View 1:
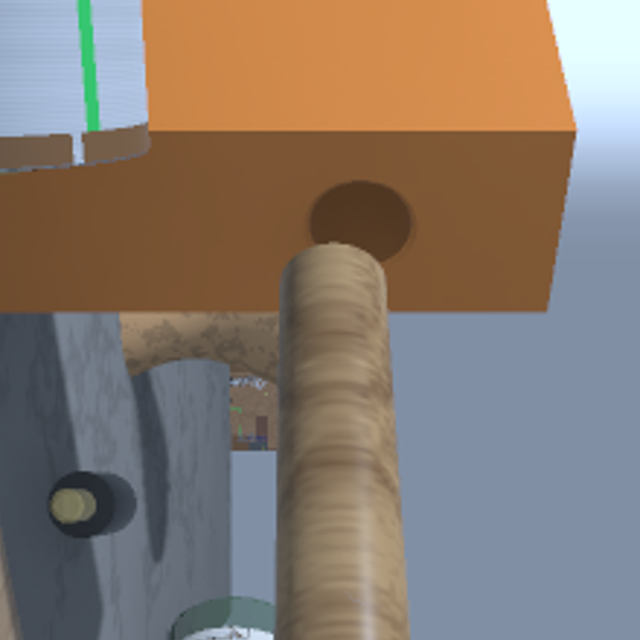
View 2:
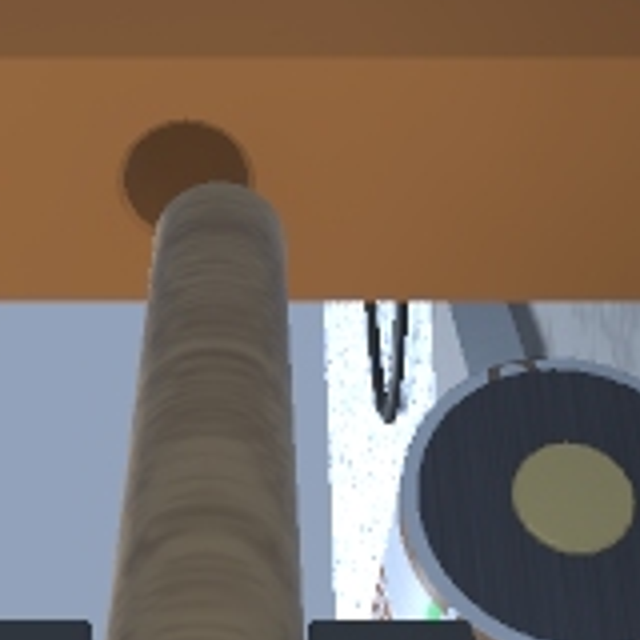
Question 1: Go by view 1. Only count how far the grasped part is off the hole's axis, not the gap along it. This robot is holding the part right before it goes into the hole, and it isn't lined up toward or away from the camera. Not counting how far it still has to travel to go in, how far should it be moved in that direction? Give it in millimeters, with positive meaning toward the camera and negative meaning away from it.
-0.7 mm
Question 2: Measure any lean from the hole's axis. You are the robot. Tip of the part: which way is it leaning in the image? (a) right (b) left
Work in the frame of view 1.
b
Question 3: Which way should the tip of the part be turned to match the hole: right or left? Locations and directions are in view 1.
Right
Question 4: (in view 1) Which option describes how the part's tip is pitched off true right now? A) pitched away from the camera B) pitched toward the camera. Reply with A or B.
B
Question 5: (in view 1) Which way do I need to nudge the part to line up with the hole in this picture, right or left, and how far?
Right, 3.2 mm
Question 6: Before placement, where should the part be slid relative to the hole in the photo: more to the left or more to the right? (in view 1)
It should be slid more to the right.
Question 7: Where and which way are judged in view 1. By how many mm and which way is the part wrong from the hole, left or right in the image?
3.2 mm left
